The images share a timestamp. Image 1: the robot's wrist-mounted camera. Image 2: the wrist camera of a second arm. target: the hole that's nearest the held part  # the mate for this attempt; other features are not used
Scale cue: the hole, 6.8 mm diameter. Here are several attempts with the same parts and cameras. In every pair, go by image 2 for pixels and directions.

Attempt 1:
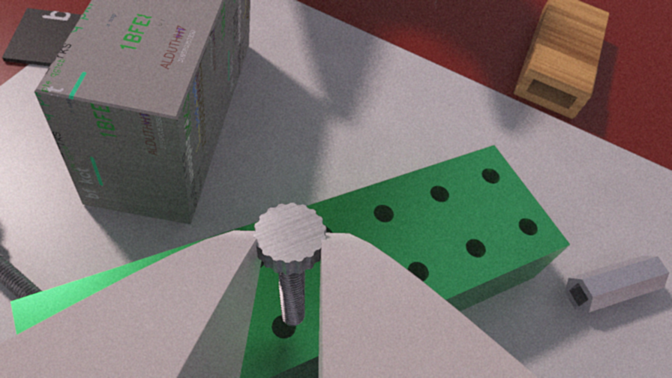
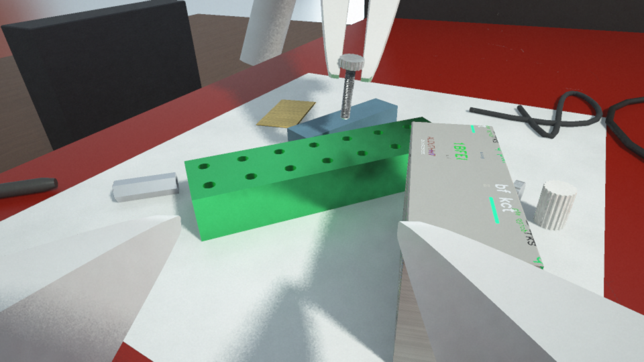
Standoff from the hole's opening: 13.6 mm

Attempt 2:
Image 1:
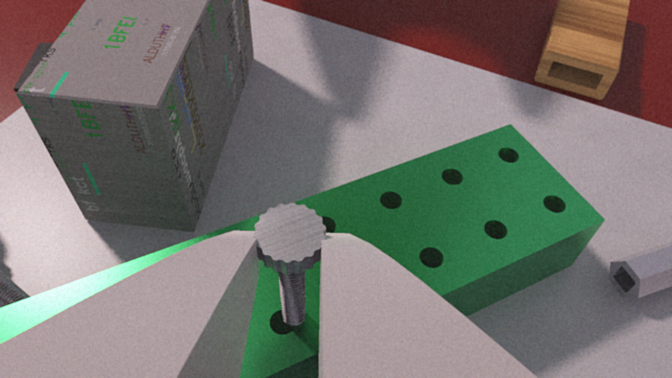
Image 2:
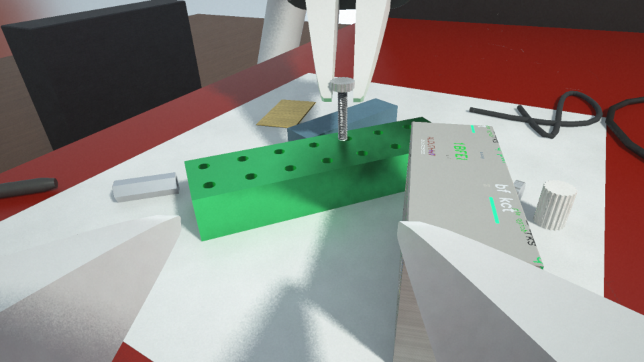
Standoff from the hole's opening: 0.4 mm

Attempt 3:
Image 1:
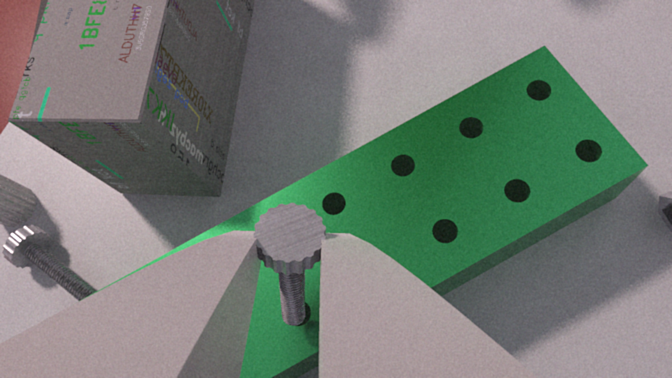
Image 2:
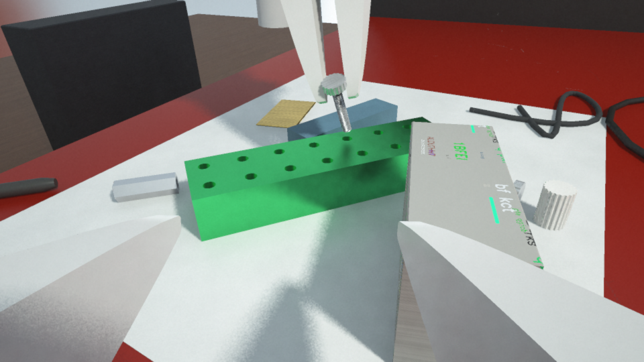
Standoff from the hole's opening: 5.6 mm

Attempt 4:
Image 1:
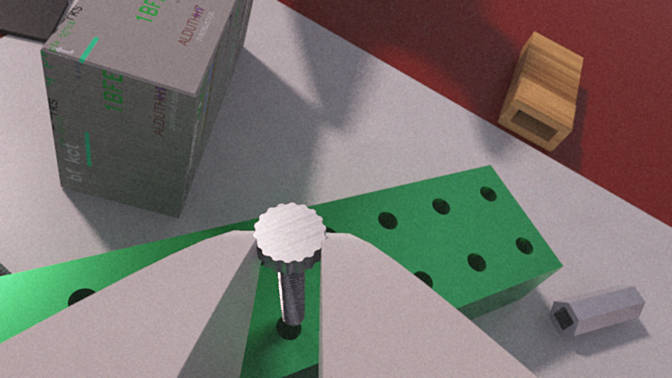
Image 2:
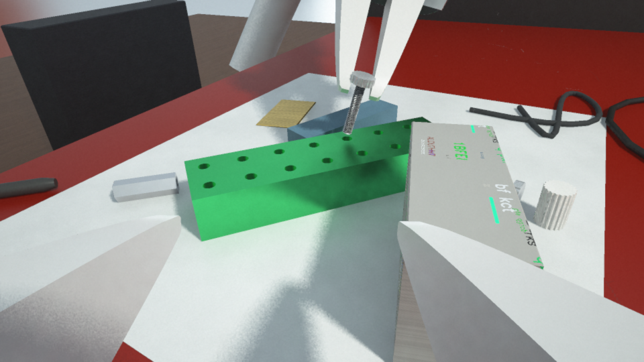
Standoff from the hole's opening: 4.8 mm
